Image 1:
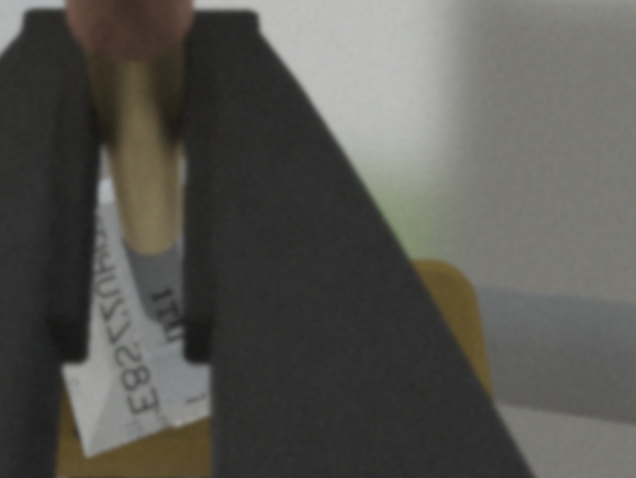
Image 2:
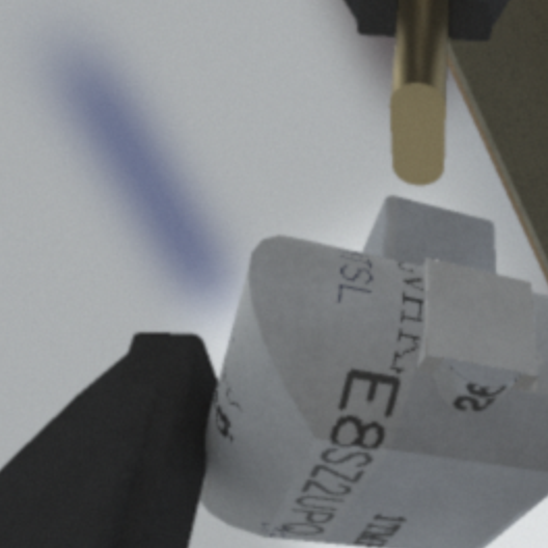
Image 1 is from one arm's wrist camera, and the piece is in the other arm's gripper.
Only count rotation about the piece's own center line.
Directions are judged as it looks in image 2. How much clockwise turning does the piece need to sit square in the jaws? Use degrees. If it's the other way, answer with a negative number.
-19
